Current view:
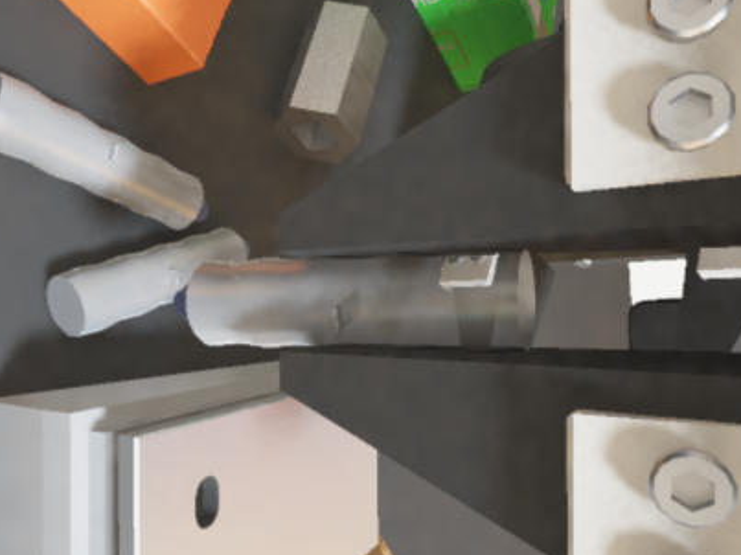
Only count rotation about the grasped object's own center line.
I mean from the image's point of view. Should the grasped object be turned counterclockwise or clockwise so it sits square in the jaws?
clockwise
